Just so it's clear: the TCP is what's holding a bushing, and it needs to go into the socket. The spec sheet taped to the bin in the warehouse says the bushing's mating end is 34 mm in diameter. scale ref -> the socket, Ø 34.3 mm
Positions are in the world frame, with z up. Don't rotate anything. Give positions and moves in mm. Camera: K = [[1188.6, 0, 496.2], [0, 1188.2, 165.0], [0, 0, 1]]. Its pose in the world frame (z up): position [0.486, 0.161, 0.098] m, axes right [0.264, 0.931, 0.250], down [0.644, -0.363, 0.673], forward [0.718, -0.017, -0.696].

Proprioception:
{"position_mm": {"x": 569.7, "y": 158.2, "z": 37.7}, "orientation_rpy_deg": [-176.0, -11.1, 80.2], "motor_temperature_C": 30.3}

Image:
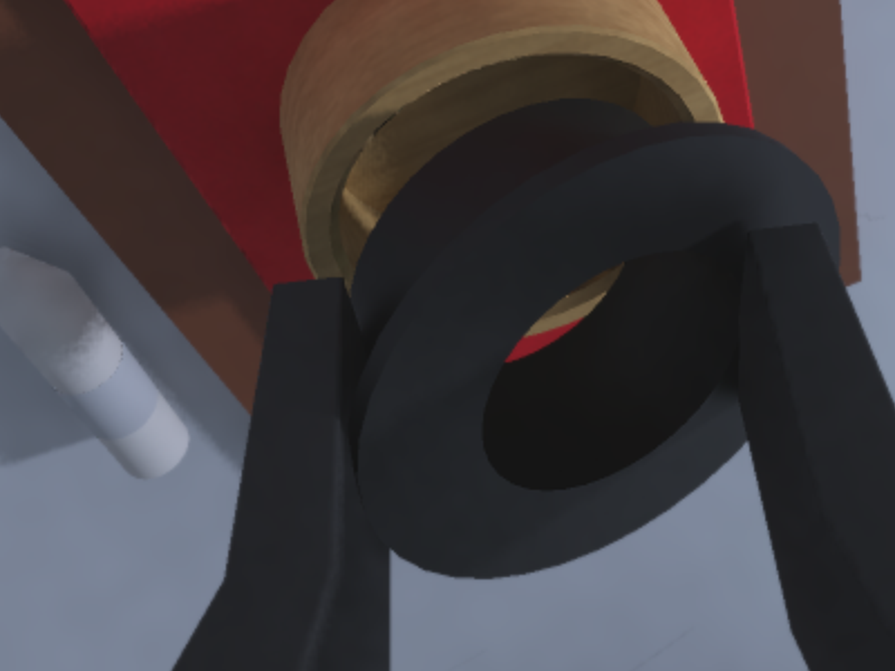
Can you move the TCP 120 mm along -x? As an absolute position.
{"x": 449.7, "y": 158.2, "z": 37.7}

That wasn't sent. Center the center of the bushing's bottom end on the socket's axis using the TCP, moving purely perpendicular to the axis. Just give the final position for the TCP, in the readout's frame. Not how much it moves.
{"x": 569.1, "y": 159.8, "z": 37.7}
